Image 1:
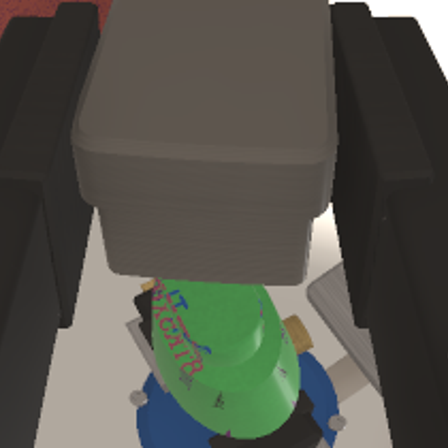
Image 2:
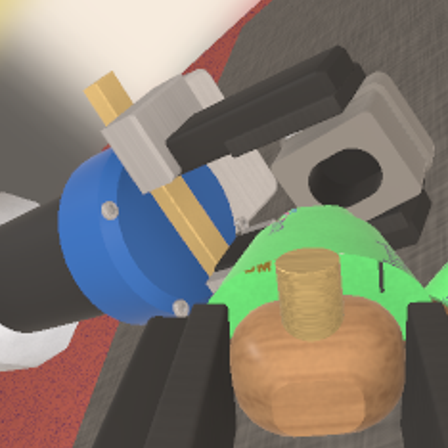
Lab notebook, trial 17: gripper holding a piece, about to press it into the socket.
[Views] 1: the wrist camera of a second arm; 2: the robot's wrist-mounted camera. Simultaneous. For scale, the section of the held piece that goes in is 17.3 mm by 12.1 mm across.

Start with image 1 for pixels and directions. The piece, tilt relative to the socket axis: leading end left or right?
Left
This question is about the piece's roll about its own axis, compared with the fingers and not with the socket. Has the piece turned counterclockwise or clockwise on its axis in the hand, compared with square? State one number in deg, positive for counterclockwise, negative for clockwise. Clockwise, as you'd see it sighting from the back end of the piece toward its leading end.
4
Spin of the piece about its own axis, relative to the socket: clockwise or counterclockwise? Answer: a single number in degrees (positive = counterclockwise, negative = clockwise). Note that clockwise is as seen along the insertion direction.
-30
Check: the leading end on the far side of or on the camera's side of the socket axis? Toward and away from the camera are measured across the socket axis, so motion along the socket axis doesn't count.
Camera's side
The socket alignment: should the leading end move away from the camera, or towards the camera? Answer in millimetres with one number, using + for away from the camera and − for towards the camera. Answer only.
3.0
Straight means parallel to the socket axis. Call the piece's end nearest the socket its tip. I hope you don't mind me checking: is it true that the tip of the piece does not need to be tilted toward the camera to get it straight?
Yes
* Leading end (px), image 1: (210, 295)
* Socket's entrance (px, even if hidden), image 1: (215, 193)
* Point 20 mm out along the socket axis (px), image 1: (217, 279)
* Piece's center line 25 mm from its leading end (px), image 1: (220, 336)
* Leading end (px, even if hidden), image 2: (317, 232)
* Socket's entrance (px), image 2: (344, 179)
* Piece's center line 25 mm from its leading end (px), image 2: (317, 286)
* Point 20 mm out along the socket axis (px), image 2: (327, 224)
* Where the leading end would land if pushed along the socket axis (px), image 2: (335, 187)
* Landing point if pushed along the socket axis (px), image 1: (208, 211)
